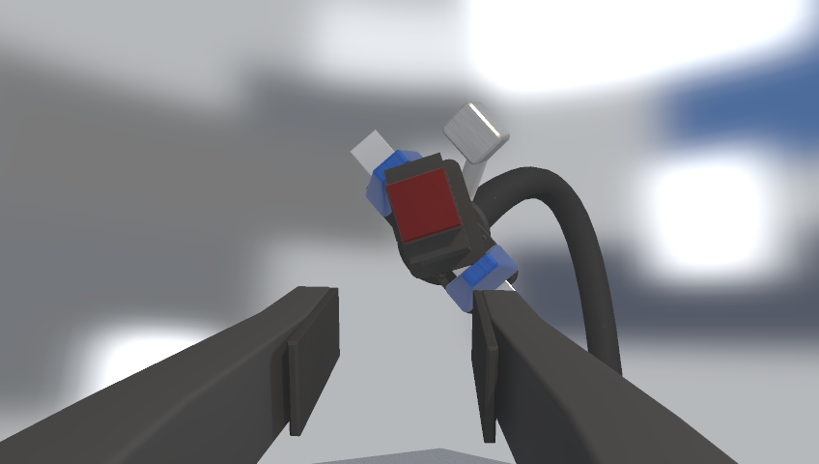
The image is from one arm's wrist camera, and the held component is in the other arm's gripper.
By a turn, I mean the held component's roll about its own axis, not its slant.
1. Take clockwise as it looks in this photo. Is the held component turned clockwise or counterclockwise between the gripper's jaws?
clockwise

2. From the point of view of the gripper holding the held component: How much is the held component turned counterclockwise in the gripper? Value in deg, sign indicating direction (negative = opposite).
24
